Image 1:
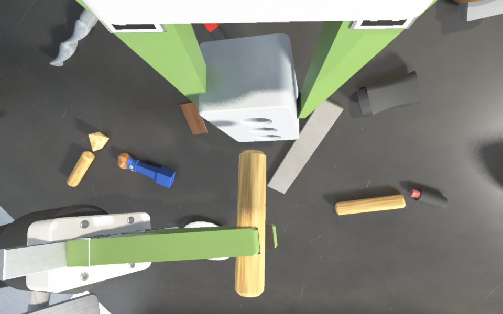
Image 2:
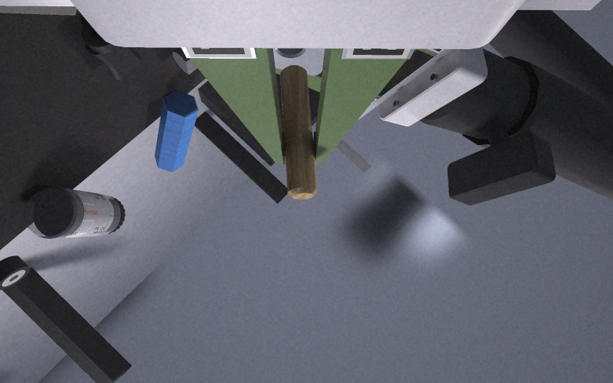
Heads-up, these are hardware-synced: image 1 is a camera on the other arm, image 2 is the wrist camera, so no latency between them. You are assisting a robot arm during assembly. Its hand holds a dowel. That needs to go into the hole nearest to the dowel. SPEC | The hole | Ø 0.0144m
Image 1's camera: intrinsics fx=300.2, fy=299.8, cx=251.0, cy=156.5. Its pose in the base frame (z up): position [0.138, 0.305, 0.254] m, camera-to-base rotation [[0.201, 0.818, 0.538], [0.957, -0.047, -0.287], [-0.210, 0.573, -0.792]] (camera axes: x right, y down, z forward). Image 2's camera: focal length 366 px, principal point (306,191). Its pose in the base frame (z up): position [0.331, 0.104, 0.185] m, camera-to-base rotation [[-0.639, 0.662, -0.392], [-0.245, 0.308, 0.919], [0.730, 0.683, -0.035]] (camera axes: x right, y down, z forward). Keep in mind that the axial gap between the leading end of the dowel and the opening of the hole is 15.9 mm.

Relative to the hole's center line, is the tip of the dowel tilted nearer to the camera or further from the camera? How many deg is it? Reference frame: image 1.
3° further
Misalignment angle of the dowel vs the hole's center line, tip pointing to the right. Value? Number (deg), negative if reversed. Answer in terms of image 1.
2
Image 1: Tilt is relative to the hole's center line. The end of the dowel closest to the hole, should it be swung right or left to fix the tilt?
It should be swung left.
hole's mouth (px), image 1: (256,121)
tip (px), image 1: (252,151)
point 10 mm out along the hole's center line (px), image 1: (256,140)
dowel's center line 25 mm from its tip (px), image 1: (251,201)
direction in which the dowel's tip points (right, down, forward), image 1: [0.02, -0.98, 0.18]
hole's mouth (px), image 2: (290,47)
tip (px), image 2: (293,71)
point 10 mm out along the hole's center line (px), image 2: (290,63)
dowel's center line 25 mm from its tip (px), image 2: (296,113)
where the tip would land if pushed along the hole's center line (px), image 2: (293,45)
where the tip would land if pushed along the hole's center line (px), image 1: (252,121)
